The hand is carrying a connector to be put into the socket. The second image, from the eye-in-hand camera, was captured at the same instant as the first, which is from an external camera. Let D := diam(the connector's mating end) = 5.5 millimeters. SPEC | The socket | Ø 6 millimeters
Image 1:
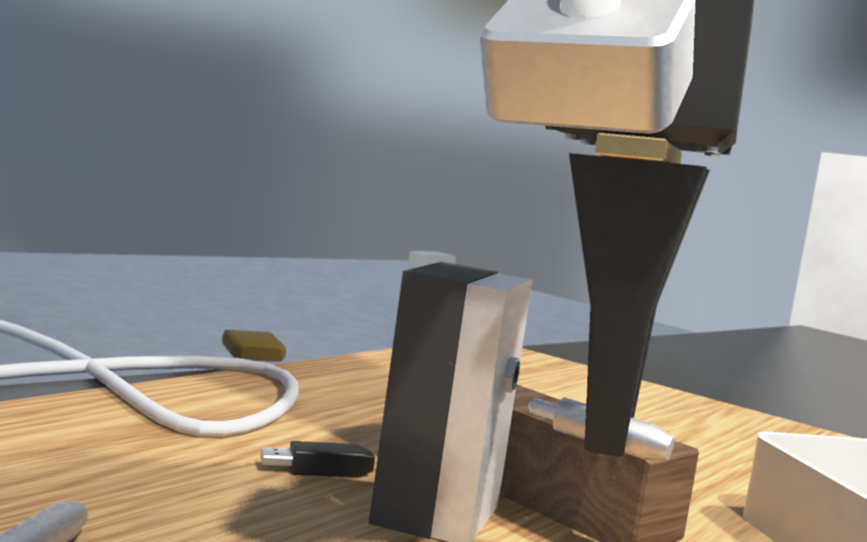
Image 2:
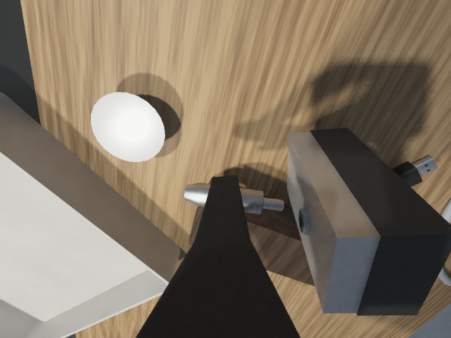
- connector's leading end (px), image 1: (530, 404)
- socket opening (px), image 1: (516, 375)
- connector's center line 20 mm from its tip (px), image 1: (584, 421)
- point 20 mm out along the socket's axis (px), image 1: (572, 387)
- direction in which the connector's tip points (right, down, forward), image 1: [-0.86, -0.22, 0.45]
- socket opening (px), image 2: (300, 221)
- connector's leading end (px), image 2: (283, 205)
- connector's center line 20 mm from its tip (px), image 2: (243, 200)
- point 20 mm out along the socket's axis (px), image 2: (258, 223)
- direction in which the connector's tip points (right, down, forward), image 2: [0.99, 0.14, -0.03]
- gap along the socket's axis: 7.2 mm
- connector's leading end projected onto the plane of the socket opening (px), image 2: (297, 205)
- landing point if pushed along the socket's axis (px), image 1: (510, 400)

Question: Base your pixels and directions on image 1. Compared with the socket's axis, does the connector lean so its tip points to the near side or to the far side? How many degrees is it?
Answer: 11° to the far side

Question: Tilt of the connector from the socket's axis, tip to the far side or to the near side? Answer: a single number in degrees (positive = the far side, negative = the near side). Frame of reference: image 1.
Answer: 11

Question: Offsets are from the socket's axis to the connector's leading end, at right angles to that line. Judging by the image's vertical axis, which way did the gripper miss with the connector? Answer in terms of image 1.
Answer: Down

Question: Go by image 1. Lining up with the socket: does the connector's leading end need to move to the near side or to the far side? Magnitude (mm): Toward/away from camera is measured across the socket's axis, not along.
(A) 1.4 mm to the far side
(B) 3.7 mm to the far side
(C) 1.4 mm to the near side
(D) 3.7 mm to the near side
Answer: A

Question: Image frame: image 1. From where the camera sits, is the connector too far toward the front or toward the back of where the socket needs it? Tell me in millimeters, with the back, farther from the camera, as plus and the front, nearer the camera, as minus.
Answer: -1.4 mm

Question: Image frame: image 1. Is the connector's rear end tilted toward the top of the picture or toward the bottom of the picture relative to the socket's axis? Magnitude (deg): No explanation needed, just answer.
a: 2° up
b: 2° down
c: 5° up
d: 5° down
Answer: d

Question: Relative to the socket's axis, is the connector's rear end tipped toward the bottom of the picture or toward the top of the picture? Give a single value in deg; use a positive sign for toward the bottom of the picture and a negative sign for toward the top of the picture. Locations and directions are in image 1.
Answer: 5
